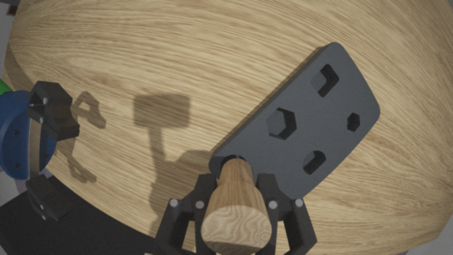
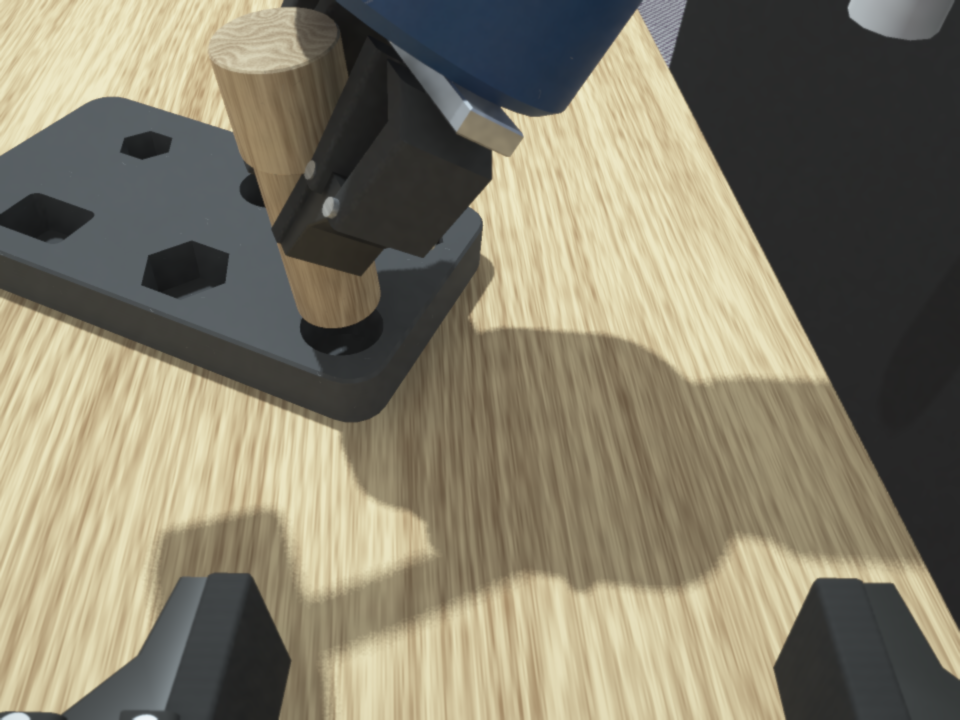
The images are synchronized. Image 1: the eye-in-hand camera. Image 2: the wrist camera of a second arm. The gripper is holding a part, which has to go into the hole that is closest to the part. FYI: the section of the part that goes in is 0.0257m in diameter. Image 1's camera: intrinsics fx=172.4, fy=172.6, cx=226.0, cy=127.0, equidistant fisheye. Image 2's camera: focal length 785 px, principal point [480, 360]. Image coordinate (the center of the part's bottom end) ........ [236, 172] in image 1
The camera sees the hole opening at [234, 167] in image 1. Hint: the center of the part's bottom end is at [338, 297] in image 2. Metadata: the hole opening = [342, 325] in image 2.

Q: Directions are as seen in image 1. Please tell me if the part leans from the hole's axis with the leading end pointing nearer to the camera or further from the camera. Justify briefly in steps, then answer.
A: If it were straight, the part would be seen about 27° from end-on
It's seen about 19° from end-on
Its tail end leans 27 - 19 = 8° nearer to the camera, so its leading end points further from the camera
Answer: further
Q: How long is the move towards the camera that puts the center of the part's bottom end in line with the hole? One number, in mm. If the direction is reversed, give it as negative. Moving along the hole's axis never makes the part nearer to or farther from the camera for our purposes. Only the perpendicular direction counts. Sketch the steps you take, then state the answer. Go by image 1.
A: Image 1: leading end at [236, 172], hole at [234, 167]
Image 2: leading end at [338, 297], hole at [342, 325]
Let g be the gap along the axis, d the offset away from image 1's camera, and s the offset to the right in image 1
s ≈ 2.3 mm
In image 1 it looks 4.2 mm out along the axis: 0.42 g + 0.91 d - 0.02 s = 4.2
In image 2 it looks 8.7 mm out along the axis: 0.72 g + 0.16 d + 0.68 s = 8.7
Solving: g = 9.9 mm, d = 0.1 mm
Answer: +0.1
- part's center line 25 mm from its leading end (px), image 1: [236, 183]
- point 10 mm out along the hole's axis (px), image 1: [233, 172]
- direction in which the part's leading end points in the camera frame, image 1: [0.06, -0.07, 1.00]
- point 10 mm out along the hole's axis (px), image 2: [340, 302]
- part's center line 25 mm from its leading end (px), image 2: [322, 234]
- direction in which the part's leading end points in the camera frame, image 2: [0.04, 0.65, 0.76]
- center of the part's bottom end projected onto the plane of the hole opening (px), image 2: [340, 320]
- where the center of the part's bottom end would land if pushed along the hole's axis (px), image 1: [236, 167]
